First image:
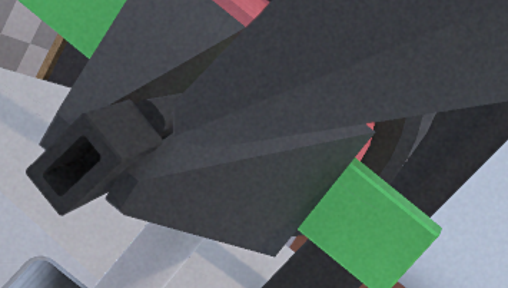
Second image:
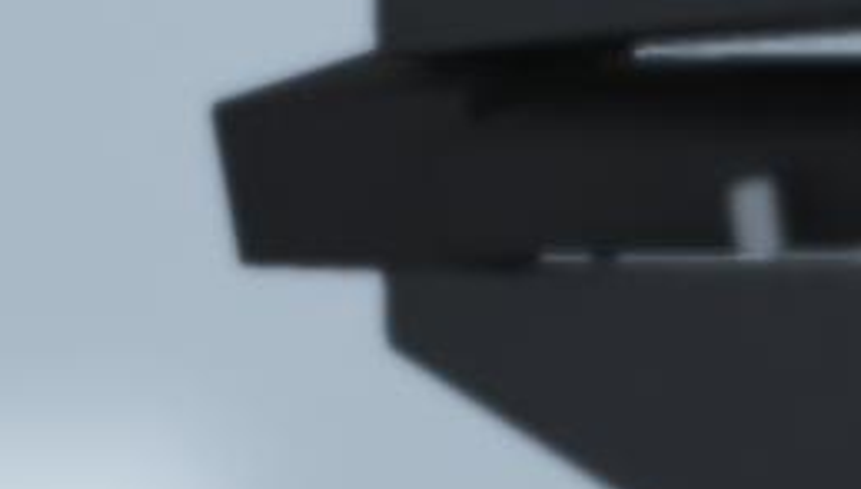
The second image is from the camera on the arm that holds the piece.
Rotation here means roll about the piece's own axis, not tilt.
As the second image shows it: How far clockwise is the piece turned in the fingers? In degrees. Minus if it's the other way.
-14
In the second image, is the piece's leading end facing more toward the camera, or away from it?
Away
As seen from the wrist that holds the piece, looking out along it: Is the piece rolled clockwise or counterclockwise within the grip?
Counterclockwise
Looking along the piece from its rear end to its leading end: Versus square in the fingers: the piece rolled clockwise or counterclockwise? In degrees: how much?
Counterclockwise, 14°
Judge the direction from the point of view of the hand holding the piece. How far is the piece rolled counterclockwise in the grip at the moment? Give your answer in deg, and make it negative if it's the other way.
14
